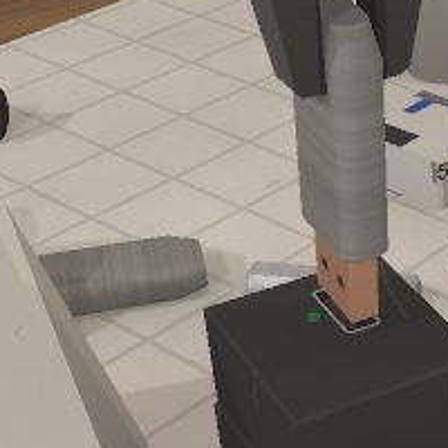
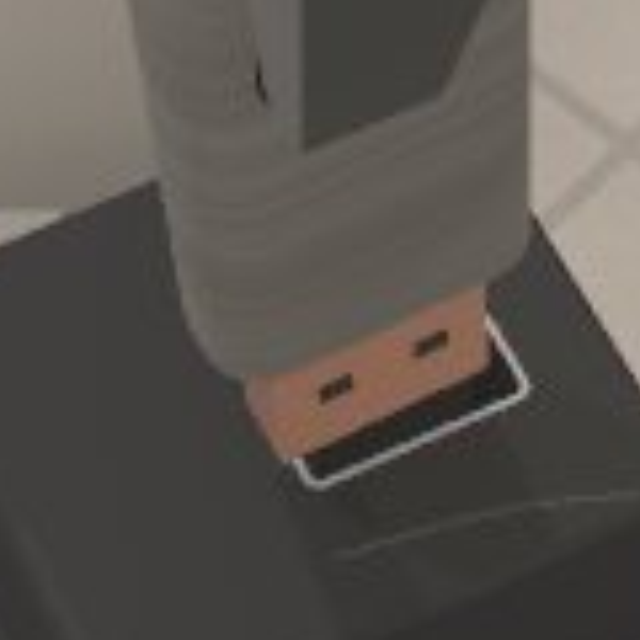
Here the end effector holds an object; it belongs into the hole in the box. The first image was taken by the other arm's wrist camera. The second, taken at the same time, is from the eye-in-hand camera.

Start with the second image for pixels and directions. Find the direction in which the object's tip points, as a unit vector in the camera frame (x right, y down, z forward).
[0.06, 0.38, 0.92]

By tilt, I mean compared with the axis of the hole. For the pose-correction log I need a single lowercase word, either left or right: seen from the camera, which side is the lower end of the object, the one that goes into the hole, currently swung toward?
right

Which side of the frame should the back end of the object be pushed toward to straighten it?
Right

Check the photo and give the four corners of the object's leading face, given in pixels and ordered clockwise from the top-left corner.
(244,398), (449,301), (489,368), (283,467)

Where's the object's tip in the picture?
(367,383)

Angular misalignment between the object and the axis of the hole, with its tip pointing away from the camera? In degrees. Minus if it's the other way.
+2

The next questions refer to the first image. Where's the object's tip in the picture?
(347,298)

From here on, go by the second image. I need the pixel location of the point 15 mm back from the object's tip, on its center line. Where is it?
(354,239)

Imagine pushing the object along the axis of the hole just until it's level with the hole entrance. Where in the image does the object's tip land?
(365,408)

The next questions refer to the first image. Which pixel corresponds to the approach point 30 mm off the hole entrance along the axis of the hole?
(330,129)

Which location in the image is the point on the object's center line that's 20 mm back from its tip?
(342,185)

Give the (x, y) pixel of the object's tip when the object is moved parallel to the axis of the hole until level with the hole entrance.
(349,313)

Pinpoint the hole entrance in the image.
(345,307)

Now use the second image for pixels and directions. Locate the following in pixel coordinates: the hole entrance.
(398,399)

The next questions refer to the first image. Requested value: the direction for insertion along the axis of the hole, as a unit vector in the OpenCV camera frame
[-0.01, 0.83, 0.56]

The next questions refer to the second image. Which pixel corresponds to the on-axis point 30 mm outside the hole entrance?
(419,75)

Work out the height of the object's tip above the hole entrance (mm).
2.7

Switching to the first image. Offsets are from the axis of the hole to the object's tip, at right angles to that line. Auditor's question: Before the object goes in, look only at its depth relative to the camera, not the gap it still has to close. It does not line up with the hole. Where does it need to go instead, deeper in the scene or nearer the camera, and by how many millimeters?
Deeper in the scene, 1.8 mm

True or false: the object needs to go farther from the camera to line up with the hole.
True
